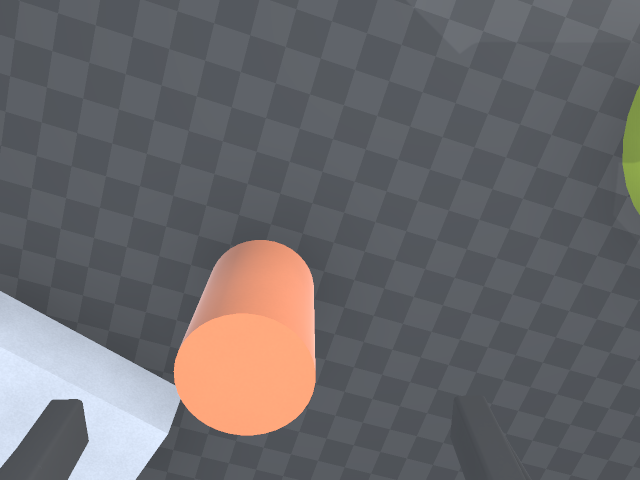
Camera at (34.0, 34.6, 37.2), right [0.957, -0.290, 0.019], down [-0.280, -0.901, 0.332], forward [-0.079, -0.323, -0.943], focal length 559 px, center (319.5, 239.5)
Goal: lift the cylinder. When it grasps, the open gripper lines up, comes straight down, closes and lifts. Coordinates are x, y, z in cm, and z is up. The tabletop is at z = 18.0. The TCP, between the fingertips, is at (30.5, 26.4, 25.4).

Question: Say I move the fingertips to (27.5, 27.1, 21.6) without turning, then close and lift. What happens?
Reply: It's held firmly, and lifts cleanly.

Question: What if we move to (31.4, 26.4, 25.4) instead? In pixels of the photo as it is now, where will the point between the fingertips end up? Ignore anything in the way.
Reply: (306, 409)
